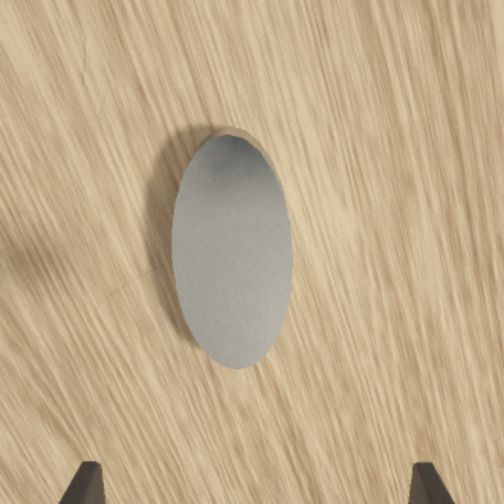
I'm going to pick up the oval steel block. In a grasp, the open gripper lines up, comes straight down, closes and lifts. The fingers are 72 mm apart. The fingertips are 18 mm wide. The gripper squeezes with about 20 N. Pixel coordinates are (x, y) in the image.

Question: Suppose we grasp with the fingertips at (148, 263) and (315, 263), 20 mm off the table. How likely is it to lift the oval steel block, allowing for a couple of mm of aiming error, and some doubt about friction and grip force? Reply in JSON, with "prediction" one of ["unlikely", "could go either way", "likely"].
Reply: {"prediction": "could go either way"}
